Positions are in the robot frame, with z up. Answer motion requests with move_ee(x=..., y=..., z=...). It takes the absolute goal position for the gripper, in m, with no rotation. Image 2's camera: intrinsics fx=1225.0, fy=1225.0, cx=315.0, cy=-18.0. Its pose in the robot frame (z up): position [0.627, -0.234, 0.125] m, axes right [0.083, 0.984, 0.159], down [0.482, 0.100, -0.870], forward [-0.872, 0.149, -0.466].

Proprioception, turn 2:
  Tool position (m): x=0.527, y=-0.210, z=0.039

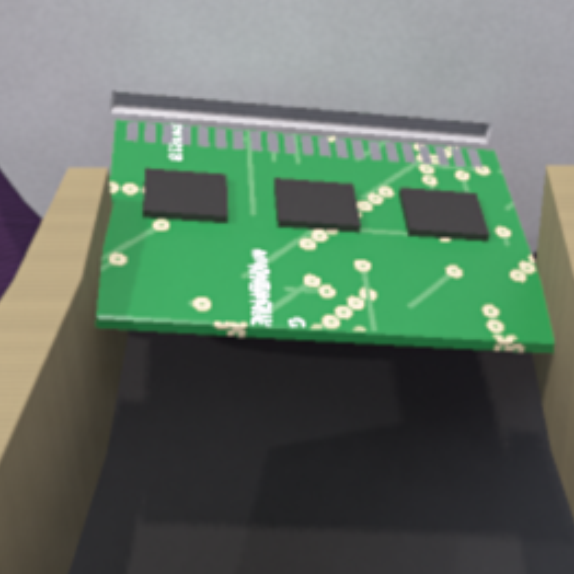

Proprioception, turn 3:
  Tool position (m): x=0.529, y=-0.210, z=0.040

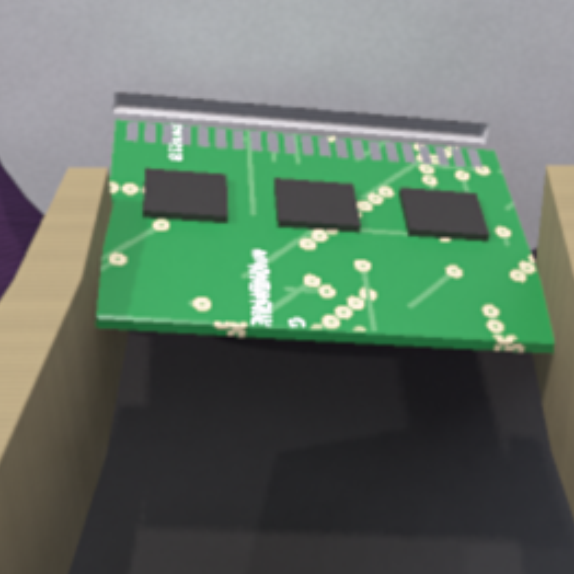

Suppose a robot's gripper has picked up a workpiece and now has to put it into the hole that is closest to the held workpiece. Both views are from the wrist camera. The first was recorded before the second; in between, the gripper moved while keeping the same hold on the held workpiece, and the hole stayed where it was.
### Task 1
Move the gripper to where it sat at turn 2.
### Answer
move_ee(x=0.527, y=-0.210, z=0.039)
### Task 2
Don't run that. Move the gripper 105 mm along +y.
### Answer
move_ee(x=0.529, y=-0.105, z=0.040)
